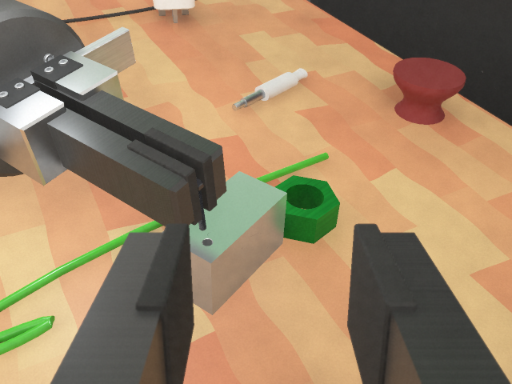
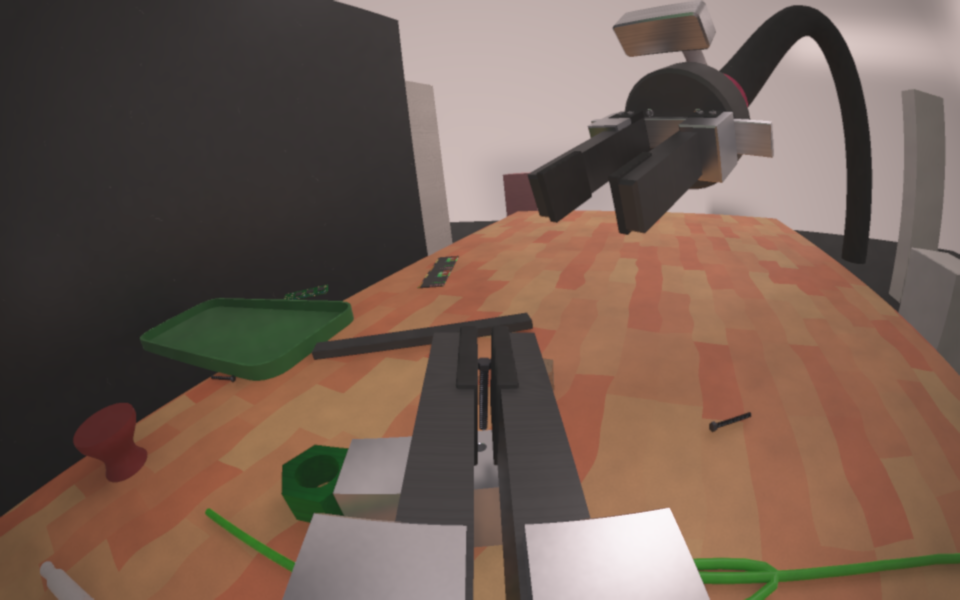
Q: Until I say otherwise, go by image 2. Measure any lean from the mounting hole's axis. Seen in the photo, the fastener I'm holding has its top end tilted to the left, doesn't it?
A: No

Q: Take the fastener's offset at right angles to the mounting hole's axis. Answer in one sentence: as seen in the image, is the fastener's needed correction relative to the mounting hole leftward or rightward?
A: Its needed correction is leftward.

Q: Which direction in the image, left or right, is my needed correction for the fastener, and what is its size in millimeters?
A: Left, 1.8 mm

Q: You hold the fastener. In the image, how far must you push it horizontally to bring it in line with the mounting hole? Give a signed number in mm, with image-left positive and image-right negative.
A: +1.8 mm
